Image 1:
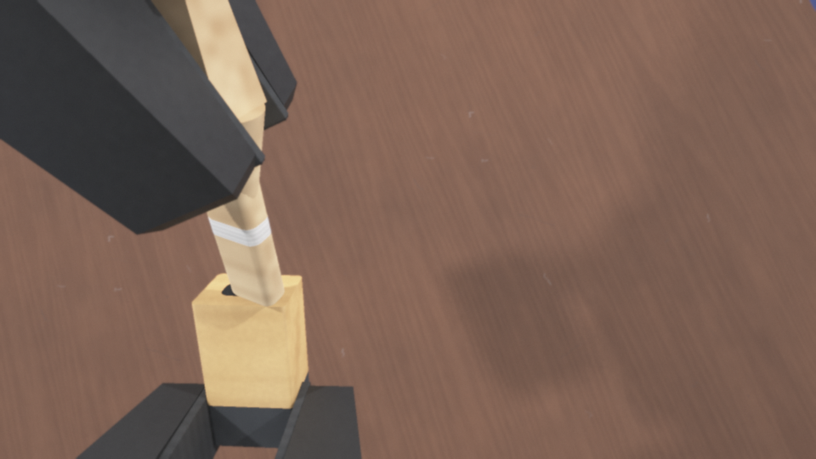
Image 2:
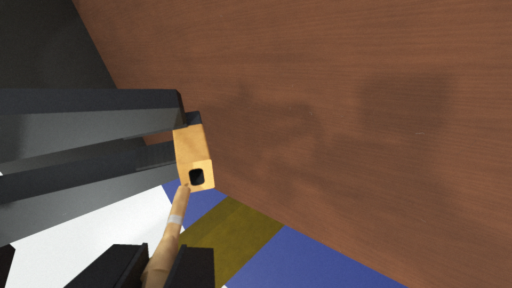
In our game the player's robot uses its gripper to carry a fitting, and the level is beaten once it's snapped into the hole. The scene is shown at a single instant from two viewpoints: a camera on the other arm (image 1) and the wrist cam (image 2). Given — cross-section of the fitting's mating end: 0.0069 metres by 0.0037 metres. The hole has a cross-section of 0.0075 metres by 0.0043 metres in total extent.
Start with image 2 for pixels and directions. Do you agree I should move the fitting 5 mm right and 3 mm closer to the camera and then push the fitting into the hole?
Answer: No. Tilt the fitting's tail end 18.0° right, pivoting on its tip. Turn it 23.6° counterclockwise, as seen from its tail end. Then make that move, and guide it straight in.

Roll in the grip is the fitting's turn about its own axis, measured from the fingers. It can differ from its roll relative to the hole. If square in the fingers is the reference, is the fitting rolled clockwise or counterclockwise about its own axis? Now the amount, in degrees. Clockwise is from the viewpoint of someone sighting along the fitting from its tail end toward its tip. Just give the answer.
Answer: 23.6° clockwise
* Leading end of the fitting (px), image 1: (259, 291)
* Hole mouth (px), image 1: (249, 289)
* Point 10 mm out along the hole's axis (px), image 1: (242, 223)
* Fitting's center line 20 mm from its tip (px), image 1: (221, 158)
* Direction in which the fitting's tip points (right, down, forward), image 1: [0.01, 0.79, 0.61]
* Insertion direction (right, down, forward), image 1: [-0.01, 0.94, 0.34]
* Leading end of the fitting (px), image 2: (182, 192)
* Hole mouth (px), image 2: (196, 177)
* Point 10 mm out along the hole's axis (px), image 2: (201, 203)
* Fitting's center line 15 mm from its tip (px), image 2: (170, 238)
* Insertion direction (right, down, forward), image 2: [-0.27, -0.66, 0.70]
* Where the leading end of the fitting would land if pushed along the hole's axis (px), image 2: (182, 187)
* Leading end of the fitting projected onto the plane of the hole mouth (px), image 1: (260, 306)
